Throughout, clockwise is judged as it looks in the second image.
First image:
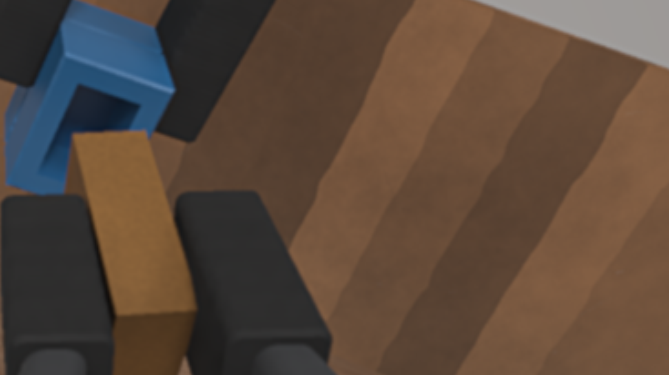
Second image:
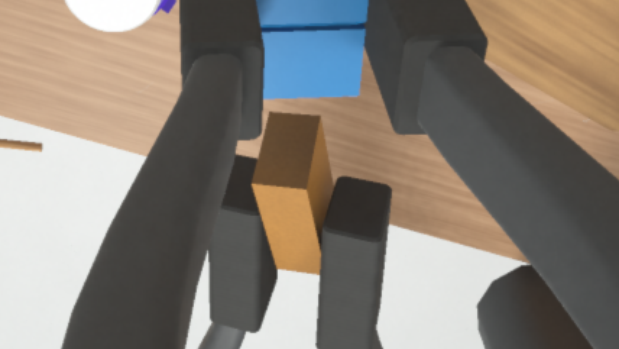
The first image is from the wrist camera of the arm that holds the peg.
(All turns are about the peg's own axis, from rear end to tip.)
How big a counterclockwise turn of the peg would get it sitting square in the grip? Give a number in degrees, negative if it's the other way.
-3.1

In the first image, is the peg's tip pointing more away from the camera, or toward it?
Away

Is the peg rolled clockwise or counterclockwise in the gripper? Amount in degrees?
Counterclockwise, 3.1°
